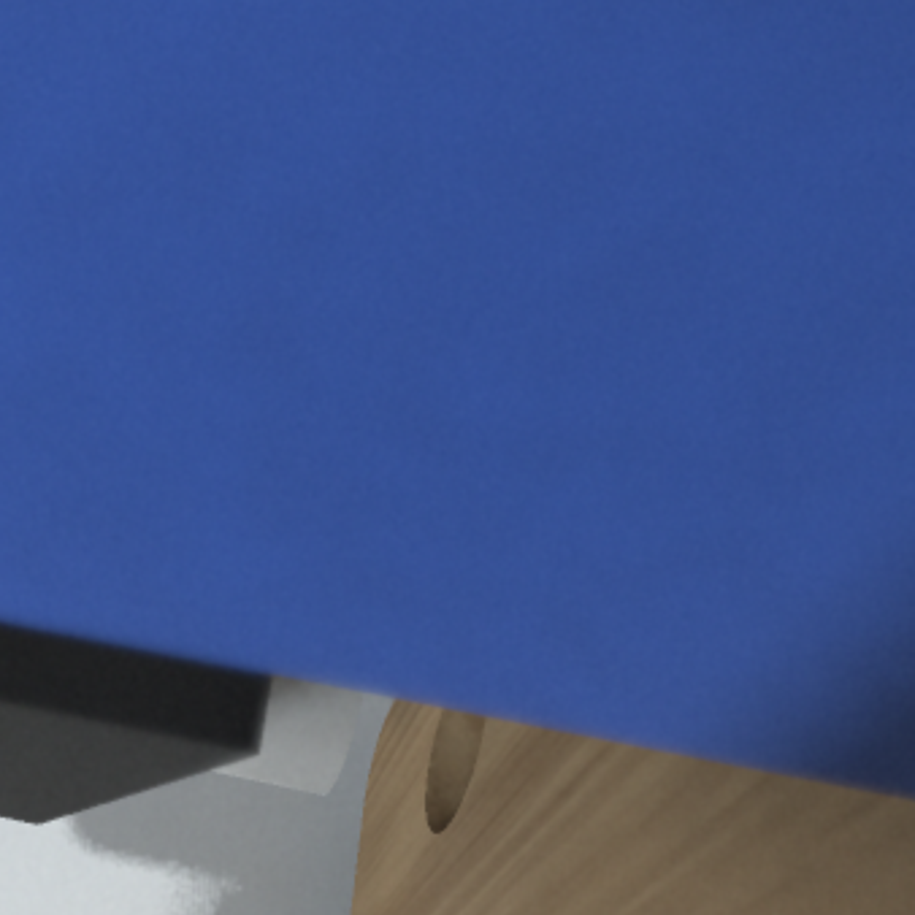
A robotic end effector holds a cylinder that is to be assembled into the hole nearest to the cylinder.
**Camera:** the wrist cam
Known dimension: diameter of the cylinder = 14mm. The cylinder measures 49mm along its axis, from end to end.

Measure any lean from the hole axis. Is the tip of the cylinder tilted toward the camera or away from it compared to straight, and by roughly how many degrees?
Away from the camera, 2°
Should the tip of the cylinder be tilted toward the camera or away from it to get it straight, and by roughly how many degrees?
Toward the camera, 2°
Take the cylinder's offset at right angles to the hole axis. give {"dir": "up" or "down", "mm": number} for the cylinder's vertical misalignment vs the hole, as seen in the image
{"dir": "up", "mm": 0.7}
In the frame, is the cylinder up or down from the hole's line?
It's up from the line in the frame.
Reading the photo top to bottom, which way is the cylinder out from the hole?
Toward the top
